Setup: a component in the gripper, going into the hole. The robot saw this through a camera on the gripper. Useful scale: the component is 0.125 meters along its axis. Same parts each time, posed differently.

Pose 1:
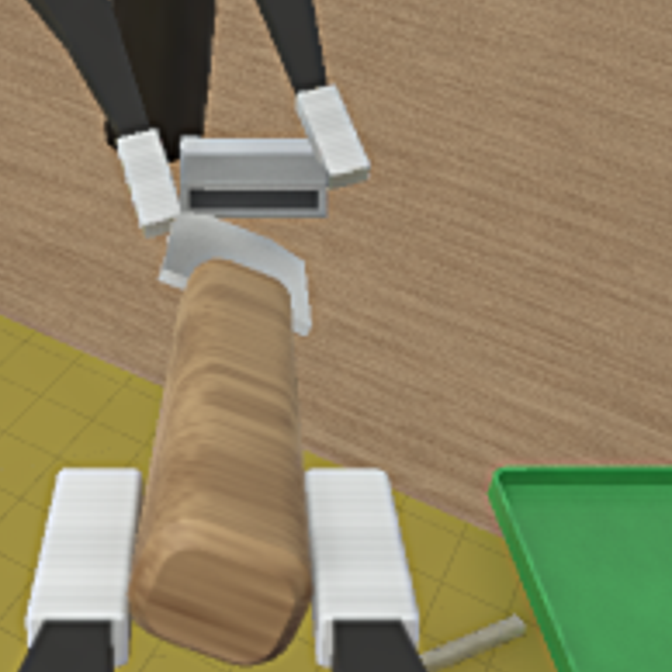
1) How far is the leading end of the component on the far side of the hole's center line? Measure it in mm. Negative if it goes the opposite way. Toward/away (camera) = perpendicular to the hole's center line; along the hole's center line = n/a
-1.7
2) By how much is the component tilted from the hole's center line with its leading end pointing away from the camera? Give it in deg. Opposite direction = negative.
0.2

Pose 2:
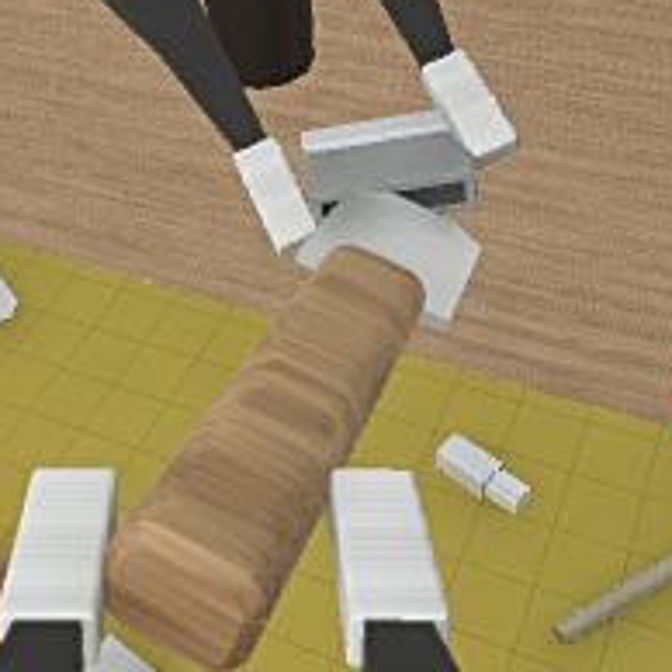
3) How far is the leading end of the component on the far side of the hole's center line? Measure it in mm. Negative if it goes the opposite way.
-1.4
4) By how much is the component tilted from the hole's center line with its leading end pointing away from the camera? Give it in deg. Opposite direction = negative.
6.4

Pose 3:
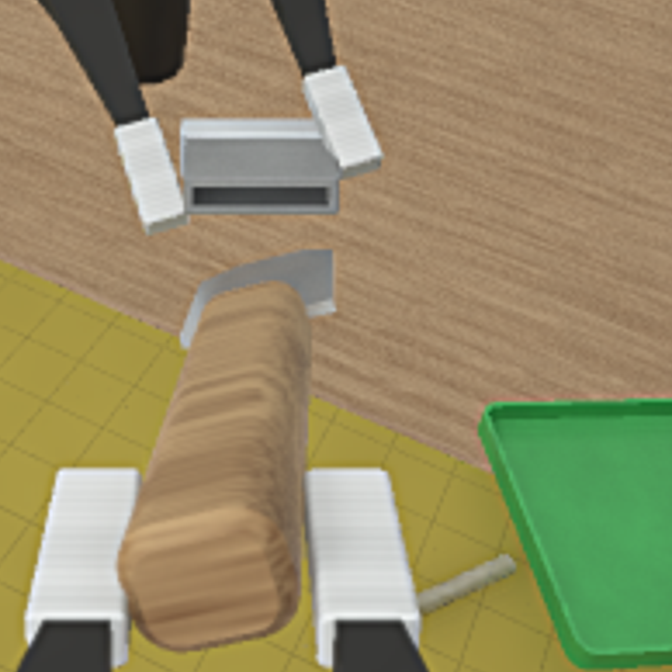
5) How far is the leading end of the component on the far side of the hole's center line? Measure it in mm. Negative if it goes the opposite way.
7.7
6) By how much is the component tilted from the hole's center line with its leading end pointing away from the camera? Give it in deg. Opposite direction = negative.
9.7

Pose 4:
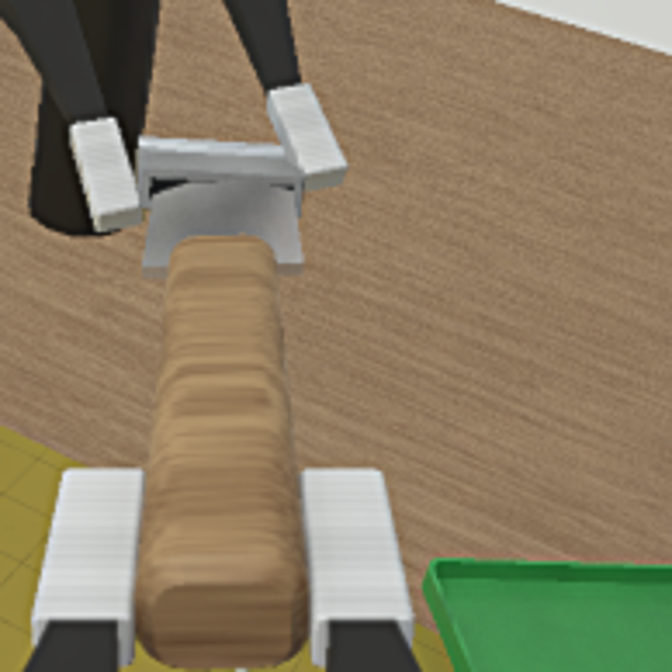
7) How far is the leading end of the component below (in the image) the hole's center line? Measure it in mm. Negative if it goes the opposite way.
-2.6
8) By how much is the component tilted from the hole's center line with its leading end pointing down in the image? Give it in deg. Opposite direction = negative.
-11.4

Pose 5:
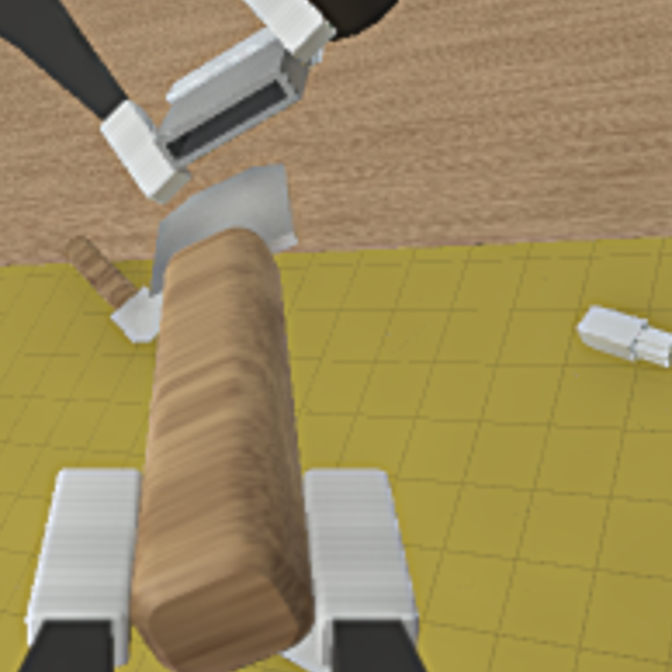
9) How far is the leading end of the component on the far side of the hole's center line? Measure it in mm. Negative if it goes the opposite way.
3.6
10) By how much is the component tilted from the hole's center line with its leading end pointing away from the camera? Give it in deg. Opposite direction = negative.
6.7

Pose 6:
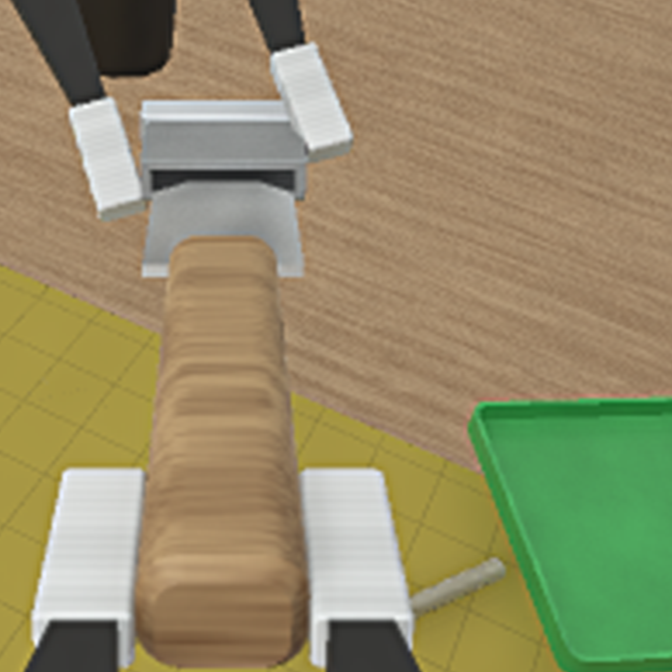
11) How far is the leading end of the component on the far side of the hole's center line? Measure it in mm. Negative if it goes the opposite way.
0.0
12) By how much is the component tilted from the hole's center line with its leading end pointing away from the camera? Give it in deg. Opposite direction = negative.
0.0
